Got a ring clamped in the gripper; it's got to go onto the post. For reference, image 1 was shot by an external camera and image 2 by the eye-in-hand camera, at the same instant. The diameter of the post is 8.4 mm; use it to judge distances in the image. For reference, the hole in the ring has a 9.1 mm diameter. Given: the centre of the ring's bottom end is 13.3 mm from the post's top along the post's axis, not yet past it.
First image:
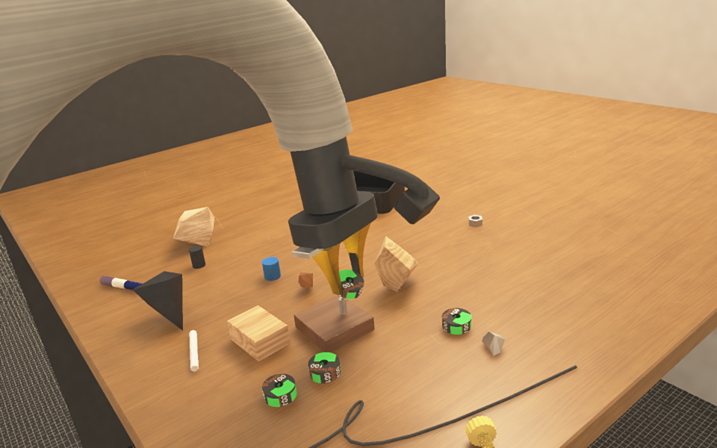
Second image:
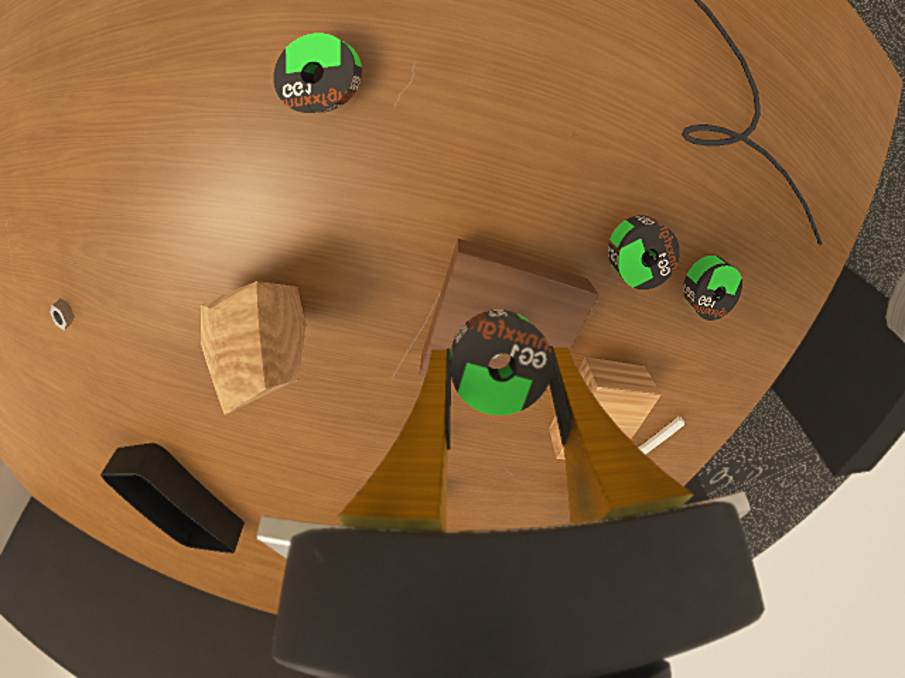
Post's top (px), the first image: (341, 296)
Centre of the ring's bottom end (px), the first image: (347, 288)
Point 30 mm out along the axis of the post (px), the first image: (339, 273)
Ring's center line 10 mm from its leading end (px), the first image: (349, 282)
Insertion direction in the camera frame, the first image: [0.08, 0.90, 0.42]
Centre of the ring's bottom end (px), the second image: (497, 356)
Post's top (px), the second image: (493, 353)
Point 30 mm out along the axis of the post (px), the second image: (501, 410)
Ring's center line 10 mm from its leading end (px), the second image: (501, 364)
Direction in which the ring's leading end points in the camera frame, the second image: [-0.01, -0.23, 0.97]
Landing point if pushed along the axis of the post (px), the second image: (493, 334)
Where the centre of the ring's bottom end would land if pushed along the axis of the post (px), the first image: (348, 299)

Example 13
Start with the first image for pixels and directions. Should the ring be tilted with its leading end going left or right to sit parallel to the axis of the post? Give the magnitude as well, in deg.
15° right

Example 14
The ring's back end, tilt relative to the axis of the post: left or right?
Right

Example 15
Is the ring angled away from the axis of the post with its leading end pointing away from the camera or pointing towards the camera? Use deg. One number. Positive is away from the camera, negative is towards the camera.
15

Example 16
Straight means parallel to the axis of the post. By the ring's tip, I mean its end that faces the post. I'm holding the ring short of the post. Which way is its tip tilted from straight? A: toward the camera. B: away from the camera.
B

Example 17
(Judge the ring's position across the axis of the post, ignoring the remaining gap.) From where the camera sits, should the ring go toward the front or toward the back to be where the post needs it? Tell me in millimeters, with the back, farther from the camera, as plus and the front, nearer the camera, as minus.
+5.7 mm

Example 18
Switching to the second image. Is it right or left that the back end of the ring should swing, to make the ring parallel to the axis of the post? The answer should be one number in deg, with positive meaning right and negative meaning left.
-4

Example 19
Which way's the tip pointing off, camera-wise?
Away from the camera.

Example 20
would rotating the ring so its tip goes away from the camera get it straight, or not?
no
